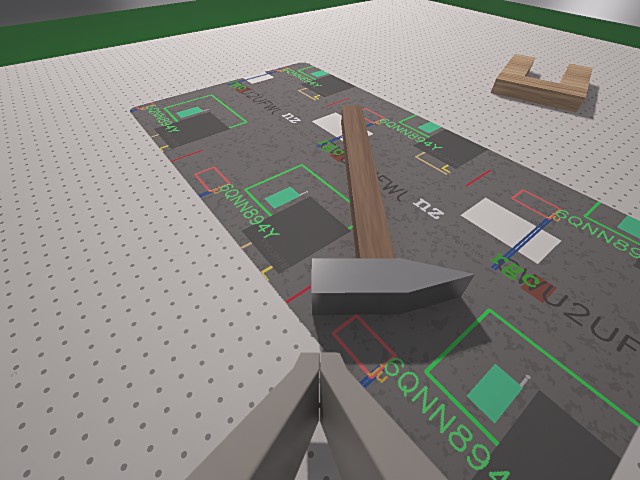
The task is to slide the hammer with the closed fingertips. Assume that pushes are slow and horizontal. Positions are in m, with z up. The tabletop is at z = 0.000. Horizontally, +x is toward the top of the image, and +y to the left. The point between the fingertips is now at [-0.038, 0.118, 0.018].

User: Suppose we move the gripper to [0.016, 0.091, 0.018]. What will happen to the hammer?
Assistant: It slides along with almost no turn.

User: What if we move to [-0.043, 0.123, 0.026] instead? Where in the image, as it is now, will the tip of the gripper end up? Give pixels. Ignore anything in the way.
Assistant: [307, 382]

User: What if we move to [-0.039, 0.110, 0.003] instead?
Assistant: [335, 390]

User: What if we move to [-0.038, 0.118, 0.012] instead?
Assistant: [319, 381]

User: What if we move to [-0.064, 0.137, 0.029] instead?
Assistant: [269, 438]

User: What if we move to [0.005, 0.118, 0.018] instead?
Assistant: [319, 296]

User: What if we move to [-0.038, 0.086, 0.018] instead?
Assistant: [390, 376]
